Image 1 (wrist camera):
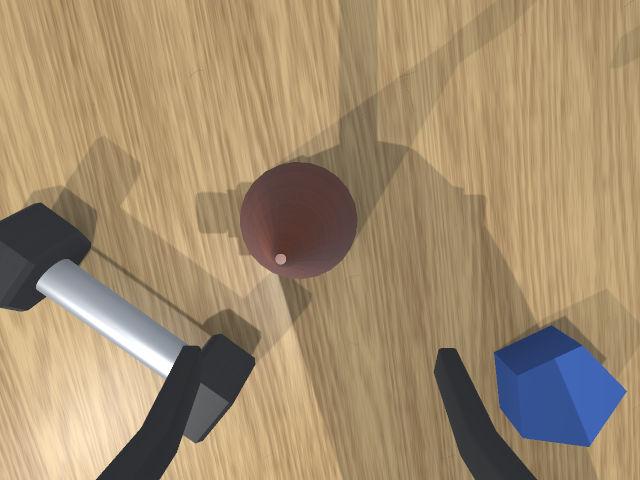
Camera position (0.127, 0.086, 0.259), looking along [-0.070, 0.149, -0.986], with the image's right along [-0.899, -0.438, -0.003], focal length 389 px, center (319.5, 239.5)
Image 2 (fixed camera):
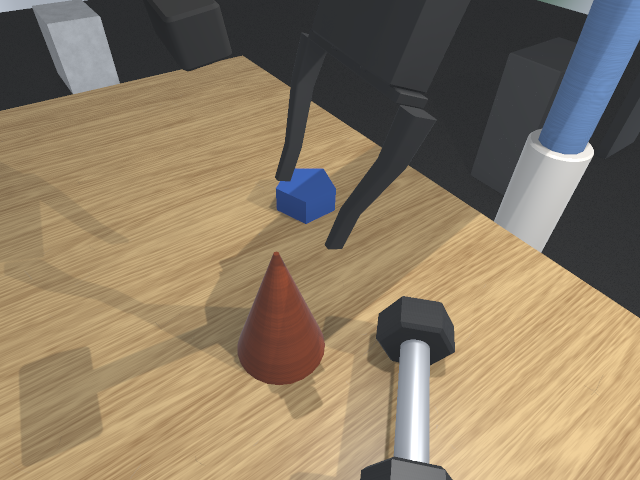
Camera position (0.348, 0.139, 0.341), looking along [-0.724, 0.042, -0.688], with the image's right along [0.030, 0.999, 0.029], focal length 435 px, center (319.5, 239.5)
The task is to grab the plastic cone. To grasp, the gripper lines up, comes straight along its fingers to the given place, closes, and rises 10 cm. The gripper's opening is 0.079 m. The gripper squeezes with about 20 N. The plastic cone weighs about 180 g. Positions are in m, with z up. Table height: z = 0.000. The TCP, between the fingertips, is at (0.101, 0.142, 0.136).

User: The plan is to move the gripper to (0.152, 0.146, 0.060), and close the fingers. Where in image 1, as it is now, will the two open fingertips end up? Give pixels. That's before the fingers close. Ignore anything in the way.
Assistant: (152, 257) and (303, 259)

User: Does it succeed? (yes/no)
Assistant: no
